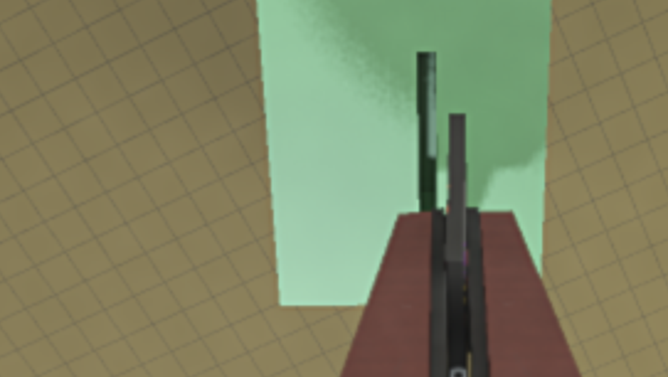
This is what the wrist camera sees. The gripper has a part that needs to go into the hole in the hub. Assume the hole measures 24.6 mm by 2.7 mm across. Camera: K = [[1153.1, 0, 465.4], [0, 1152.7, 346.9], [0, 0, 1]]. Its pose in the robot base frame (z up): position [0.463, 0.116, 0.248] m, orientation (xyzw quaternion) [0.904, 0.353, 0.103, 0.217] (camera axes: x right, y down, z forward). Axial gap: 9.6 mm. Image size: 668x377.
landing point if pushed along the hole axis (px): (457, 169)

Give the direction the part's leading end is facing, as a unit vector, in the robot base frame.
[-0.12, 0.18, -0.98]

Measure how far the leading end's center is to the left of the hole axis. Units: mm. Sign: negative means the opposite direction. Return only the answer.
-4

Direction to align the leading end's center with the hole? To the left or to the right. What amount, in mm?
left, 4 mm
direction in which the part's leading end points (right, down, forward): [0.00, -0.65, 0.76]

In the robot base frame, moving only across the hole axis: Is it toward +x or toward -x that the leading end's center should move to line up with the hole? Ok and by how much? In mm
-x, 6 mm

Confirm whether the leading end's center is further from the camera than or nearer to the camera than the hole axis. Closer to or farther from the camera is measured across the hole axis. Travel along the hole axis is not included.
further

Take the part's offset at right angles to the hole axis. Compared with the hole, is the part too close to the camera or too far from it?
Too far

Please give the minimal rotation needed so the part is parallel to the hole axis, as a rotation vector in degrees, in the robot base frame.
[-10, -7, 0]
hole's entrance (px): (427, 139)
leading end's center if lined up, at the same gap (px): (427, 162)

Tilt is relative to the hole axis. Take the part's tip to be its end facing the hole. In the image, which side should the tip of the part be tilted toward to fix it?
Left

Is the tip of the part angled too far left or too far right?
Too far right
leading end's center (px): (459, 192)
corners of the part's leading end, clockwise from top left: (449, 112), (465, 112), (468, 265), (453, 265)
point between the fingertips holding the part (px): (457, 267)
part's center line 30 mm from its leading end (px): (457, 335)
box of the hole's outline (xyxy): [416, 51, 437, 222]

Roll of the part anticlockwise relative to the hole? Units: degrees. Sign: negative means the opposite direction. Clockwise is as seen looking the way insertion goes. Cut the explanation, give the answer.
1

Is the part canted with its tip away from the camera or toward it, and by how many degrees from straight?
Tip toward the camera, 12°
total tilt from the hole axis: 13 degrees
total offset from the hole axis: 6 mm
